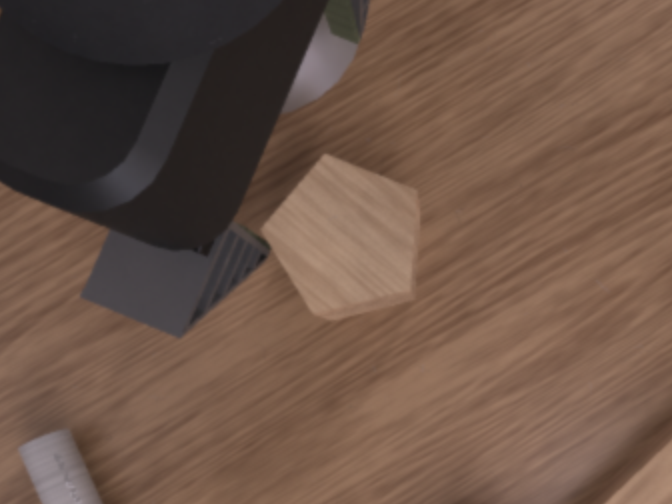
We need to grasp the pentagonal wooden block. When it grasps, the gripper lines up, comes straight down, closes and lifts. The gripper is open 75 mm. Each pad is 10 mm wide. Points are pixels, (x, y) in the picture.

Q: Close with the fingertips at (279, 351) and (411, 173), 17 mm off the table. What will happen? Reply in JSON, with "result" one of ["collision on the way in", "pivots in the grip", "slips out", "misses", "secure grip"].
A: {"result": "secure grip"}
